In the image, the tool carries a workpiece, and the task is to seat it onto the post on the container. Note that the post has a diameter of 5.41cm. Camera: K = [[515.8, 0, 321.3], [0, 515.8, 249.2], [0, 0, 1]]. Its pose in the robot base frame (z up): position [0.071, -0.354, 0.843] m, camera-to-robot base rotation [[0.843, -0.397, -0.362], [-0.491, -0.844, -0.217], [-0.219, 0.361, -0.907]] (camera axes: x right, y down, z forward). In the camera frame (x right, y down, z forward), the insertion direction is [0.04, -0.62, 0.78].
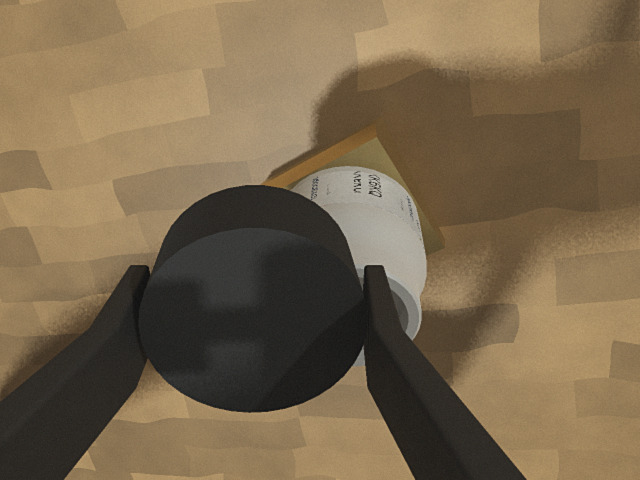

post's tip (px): (347, 321)
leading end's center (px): (257, 274)
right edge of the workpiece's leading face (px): (351, 277)
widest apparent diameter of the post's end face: 142 px
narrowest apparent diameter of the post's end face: 98 px
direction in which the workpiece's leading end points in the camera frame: [-0.10, -0.47, 0.87]
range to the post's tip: 19.2 cm
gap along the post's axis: 13.9 mm
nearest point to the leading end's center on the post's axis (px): (347, 351)
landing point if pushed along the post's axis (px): (263, 246)
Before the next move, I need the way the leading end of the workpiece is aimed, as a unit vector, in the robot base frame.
[-0.21, 0.26, -0.94]
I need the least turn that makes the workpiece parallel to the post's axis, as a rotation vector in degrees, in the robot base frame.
[4, -11, -4]
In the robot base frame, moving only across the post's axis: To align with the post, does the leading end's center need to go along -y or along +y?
-y
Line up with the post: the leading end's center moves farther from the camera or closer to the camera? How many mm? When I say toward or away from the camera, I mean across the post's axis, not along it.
31.7 mm farther
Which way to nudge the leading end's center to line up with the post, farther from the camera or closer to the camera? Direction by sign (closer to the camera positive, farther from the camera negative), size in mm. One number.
-31.7
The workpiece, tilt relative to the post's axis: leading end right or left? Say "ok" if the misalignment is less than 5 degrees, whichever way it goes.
left
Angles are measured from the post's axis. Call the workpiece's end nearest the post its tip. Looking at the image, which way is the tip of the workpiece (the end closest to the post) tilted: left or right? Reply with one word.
left
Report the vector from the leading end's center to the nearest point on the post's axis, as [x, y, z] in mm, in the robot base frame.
[5.9, -41.7, -14.9]
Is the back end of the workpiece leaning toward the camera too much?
Yes
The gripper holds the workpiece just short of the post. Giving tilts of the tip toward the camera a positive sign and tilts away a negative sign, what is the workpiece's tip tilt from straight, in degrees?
-11°
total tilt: 13 degrees
